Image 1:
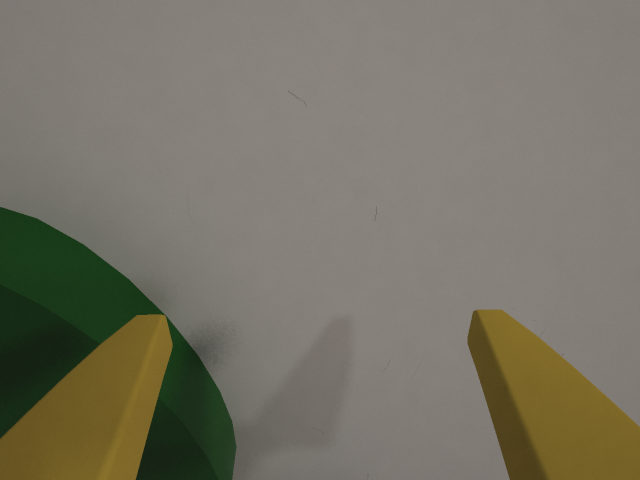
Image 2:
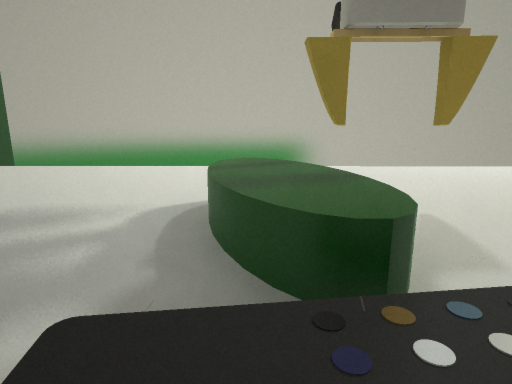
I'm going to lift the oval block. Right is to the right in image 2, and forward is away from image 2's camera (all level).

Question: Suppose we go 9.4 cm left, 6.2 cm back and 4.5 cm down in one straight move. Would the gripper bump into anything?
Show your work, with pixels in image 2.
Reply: Path of the gripper's tip: (390, 125) to (271, 200)
Height above the table: 5.7 cm to 1.1 cm
After 6.9 cm, a finger hits the oval block at (276, 162).
Answer: Yes
